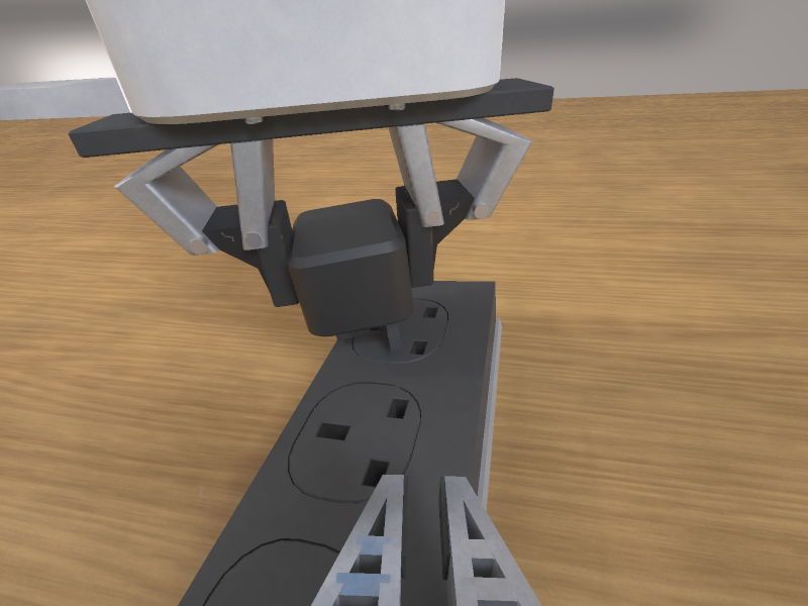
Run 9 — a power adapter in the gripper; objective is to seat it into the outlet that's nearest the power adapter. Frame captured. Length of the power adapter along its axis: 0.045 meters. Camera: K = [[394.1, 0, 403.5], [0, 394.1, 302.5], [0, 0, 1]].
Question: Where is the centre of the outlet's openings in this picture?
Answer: x=400, y=327
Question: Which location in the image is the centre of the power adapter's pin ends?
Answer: x=367, y=332
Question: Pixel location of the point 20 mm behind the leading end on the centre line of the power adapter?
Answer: x=357, y=289
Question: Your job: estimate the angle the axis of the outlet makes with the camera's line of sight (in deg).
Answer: 54
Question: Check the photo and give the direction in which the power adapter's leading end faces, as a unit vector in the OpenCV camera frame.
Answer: [0.12, 0.82, 0.55]
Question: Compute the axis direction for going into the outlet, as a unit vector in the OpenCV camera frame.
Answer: [0.14, 0.83, 0.54]
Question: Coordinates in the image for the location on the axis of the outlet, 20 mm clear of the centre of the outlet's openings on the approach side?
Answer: x=392, y=283
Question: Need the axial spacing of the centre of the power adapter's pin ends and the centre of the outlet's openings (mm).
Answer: 1.4
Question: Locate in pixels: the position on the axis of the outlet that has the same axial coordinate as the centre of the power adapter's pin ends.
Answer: x=400, y=324
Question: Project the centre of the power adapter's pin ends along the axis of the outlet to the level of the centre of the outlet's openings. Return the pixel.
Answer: x=367, y=335
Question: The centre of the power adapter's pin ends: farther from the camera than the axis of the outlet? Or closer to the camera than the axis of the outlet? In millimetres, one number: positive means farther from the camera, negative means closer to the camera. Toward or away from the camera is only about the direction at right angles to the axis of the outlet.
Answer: -0.8
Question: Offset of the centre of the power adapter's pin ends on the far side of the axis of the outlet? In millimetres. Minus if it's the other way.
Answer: -0.8
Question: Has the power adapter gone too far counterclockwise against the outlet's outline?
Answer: Yes
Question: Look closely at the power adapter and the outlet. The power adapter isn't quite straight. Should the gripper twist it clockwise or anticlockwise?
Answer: clockwise
